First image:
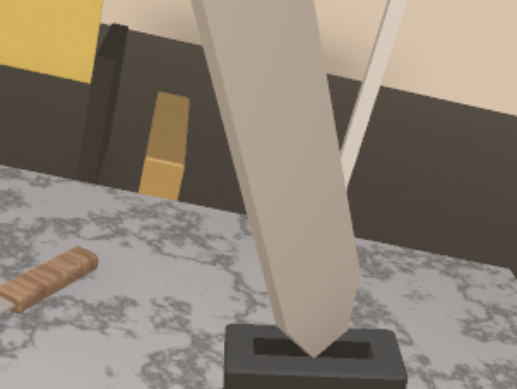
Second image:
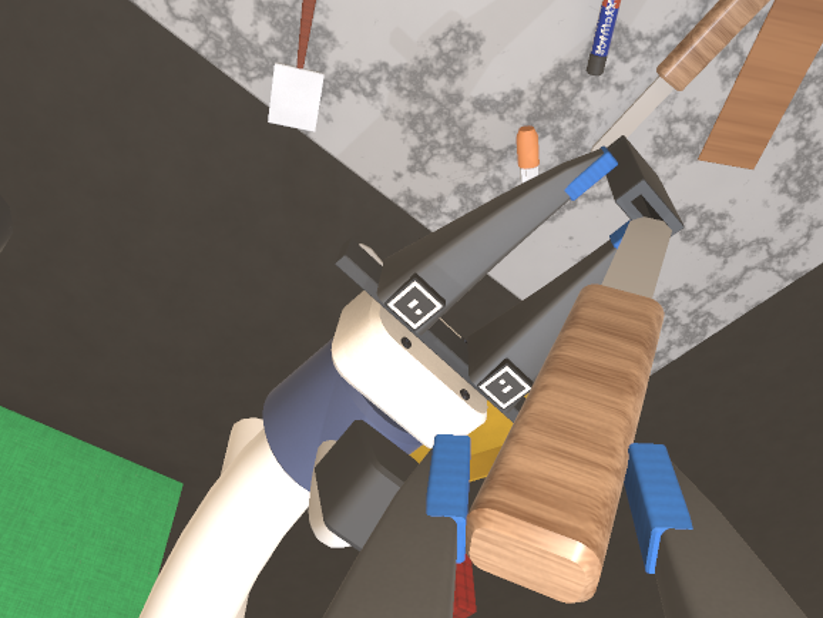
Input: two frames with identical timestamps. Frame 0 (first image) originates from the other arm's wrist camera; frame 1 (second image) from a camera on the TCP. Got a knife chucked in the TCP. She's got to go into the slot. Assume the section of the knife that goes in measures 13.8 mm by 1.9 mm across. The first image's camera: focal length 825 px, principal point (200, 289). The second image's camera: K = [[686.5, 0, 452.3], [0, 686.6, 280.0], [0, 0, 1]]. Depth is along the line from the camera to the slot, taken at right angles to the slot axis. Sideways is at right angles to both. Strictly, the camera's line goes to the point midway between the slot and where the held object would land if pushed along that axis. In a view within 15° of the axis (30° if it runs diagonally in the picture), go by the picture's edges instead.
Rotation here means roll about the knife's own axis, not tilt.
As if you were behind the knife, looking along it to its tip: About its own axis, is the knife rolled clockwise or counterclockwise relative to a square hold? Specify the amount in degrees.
clockwise, 6°

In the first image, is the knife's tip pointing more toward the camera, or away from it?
away

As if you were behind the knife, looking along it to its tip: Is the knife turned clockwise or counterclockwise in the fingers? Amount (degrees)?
clockwise, 6°

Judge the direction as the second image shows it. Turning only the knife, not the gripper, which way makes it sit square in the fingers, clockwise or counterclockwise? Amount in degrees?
counterclockwise, 6°
